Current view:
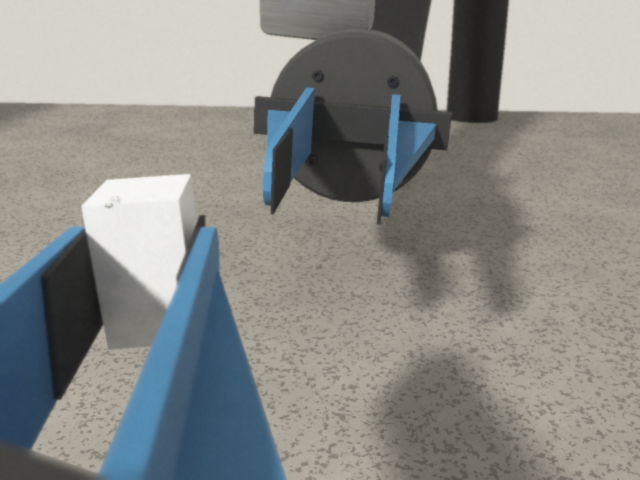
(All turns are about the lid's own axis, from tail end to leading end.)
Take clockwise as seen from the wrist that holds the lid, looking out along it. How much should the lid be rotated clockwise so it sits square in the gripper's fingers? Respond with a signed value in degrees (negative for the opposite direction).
5
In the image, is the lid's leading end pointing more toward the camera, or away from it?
Away
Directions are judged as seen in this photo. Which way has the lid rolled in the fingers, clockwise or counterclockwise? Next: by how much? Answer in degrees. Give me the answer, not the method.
Counterclockwise, 5°
